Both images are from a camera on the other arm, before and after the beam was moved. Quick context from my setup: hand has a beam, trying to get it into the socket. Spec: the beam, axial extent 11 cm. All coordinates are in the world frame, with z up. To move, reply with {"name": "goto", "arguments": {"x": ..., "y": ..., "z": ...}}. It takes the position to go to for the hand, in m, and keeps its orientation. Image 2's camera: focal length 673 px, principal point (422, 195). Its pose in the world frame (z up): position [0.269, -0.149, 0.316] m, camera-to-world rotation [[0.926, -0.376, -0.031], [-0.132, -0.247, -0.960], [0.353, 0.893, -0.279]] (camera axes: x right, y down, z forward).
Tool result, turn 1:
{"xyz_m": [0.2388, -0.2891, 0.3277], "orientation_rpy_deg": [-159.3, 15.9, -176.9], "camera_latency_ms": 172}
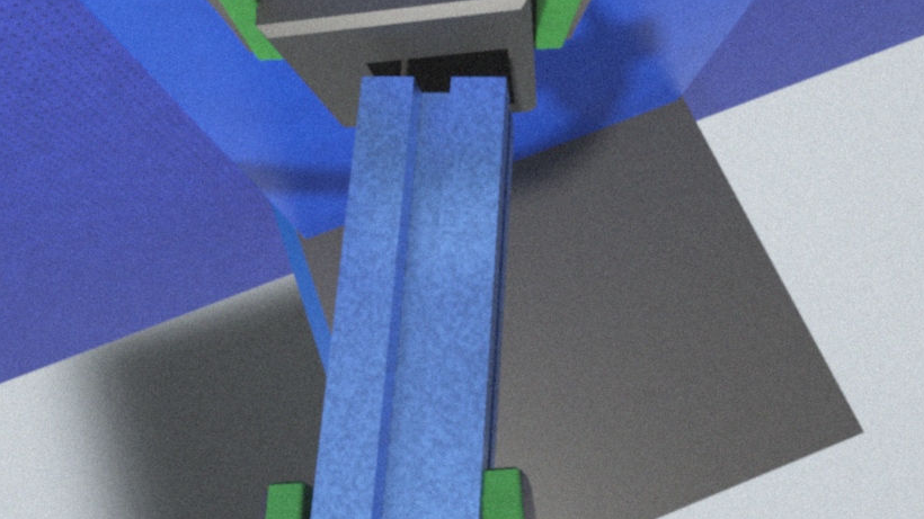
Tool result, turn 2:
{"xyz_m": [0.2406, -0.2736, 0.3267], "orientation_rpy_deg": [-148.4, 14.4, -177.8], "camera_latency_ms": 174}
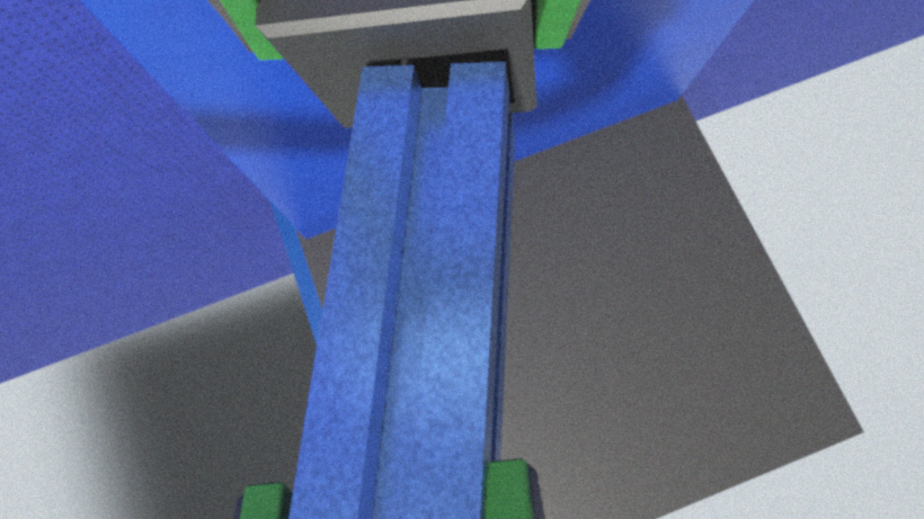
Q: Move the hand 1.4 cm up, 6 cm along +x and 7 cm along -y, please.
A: {"name": "goto", "arguments": {"x": 0.3006, "y": -0.3436, "z": 0.3407}}
